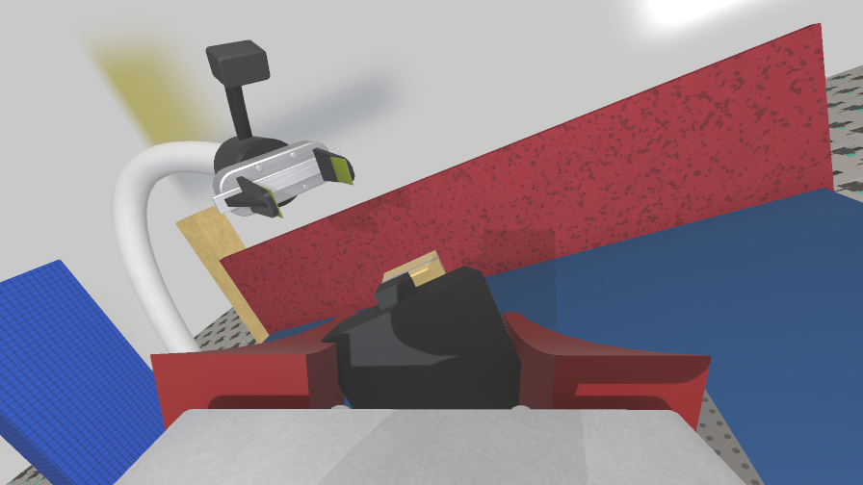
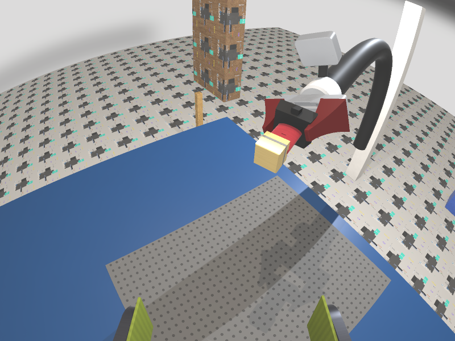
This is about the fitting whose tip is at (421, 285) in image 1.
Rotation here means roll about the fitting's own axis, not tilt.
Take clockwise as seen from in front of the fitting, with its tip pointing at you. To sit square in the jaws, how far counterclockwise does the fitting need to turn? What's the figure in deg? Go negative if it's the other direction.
+24

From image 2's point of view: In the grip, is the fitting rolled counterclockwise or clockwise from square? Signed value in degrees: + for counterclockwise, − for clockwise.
-24

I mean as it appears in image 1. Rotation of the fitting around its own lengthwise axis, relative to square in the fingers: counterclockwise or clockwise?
counterclockwise
